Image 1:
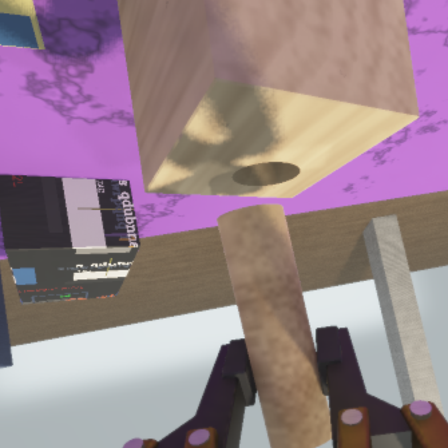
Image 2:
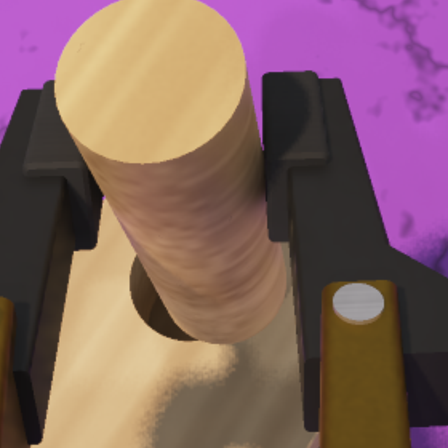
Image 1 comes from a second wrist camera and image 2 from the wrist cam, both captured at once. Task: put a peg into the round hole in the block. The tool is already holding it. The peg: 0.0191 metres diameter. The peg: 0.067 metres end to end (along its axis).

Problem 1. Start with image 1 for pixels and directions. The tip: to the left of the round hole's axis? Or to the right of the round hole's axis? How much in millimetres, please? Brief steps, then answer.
Tip at [250, 213], round hole at [266, 174]
Gap along the axis ≈ 11.5 mm
Pushed straight in, it lands at [244, 173]
Its miss has a component of 21.9 px to the left
Scale that way ≈ 3.48 px/mm
Offset = 21.9 / 3.48 = 6.3 mm
So: left, 6.3 mm
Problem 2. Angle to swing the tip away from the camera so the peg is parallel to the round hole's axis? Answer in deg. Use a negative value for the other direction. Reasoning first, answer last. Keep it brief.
If it were straight, the peg would be seen about 76° from end-on
It's seen about 78° from end-on
Its rear end leans 78 - 76 = 2° further from the camera, so its tip points nearer to the camera
So: 2
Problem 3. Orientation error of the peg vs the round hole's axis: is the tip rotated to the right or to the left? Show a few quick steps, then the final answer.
Tip at [250, 213]
50 mm back along its center line: [289, 382]
If it were straight, that would be at [274, 387]
The difference has a component of 15.0 px to the right
At about 3.49 px/mm, that's 15.0 / 3.49 = 4.3 mm
Its rear end leans asin(4.3 / 50) = 5° that way, so its tip points to the left
So: left
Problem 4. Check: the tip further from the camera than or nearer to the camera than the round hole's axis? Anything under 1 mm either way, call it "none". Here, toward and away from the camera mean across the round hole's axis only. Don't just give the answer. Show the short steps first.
Image 1: tip at [250, 213], round hole at [266, 174]
Image 2: tip at [224, 281], round hole at [190, 279]
Let g be the gap along the axis, d the offset away from image 1's camera, and s the offset to the right in image 1
s ≈ -6.3 mm
In image 1 it looks 9.9 mm out along the axis: 0.95 g + 0.32 d + 0.01 s = 9.9
In image 2 it looks -1.6 mm out along the axis: 0.26 g + 0.91 d + 0.33 s = -1.6
Solving: g = 11.4 mm, d = -2.7 mm
So: nearer
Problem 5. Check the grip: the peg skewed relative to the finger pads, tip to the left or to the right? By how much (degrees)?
left, 5°
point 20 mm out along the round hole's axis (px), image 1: [276, 242]
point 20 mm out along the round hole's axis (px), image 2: [182, 244]
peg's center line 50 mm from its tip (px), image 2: [175, 146]
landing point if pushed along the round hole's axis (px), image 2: [226, 299]
